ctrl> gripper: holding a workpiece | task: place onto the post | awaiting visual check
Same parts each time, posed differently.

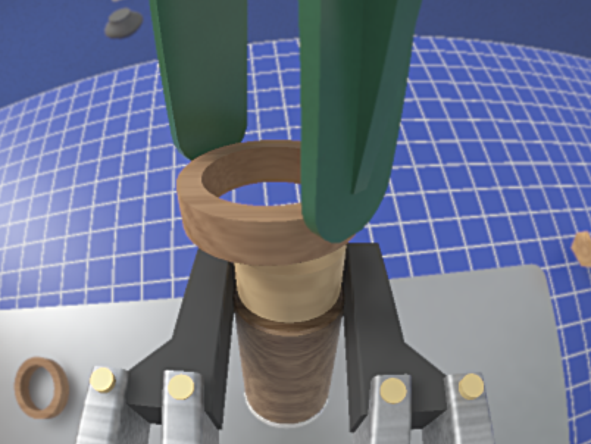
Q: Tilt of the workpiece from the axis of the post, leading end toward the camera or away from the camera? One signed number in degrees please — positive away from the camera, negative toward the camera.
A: -0.6
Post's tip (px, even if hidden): [289, 229]
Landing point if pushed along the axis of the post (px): [272, 233]

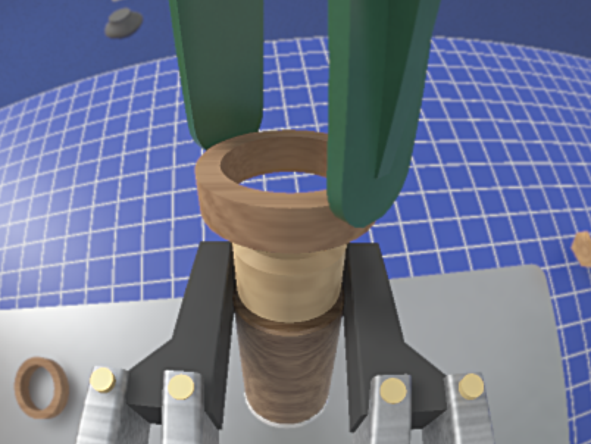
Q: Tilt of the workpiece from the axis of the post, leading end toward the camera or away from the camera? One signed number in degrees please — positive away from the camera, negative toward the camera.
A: 0.0
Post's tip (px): [289, 229]
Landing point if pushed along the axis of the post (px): [289, 229]

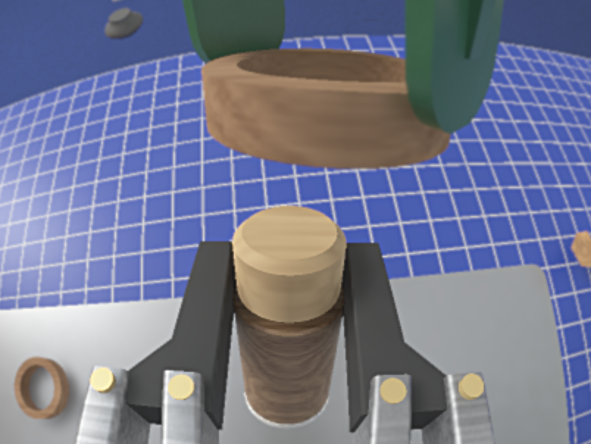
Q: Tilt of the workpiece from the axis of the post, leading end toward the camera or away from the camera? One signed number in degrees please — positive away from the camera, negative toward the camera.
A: 0.0
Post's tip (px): [289, 229]
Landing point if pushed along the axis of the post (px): [320, 264]

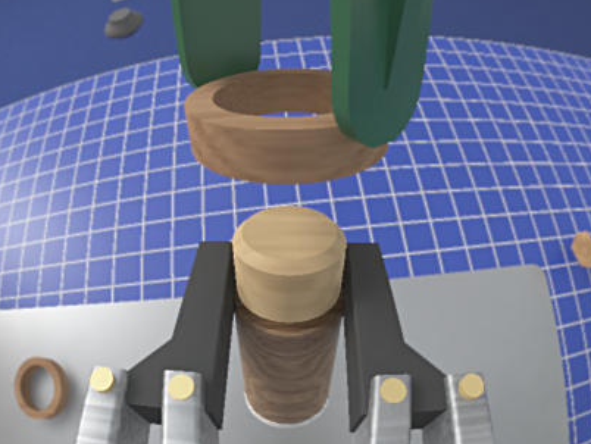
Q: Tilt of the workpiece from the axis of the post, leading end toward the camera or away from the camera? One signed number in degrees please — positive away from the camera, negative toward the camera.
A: +3.5
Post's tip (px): [289, 229]
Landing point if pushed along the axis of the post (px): [289, 229]

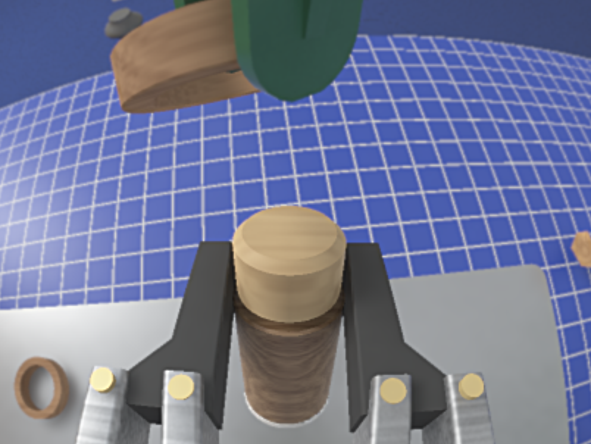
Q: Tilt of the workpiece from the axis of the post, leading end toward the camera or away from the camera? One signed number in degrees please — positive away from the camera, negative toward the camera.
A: -20.4
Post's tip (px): [289, 229]
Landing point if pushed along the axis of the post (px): [242, 242]

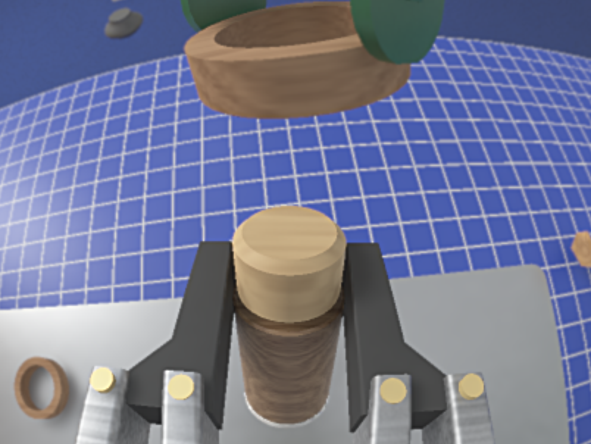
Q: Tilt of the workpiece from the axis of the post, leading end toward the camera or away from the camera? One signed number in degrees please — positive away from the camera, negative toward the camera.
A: +10.5
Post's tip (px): [289, 229]
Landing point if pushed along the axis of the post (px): [300, 232]

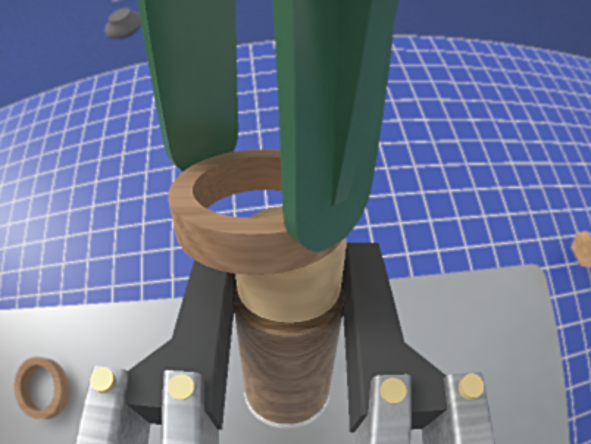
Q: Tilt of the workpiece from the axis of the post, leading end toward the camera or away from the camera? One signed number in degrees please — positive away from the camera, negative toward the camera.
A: 0.0
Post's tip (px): [289, 229]
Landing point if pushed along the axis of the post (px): [261, 228]

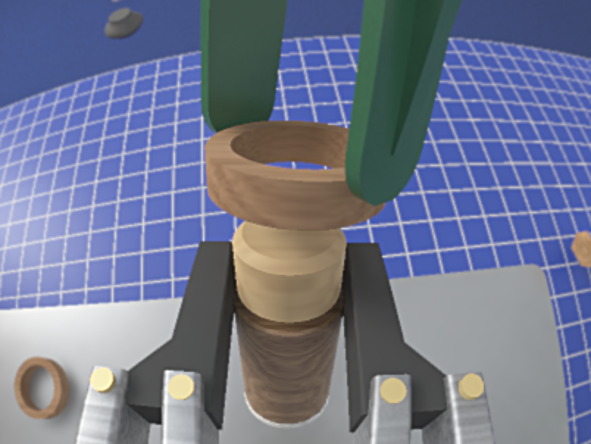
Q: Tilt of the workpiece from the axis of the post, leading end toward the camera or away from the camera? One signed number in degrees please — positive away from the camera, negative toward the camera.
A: -3.2
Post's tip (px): [289, 229]
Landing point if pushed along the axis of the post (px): [296, 226]
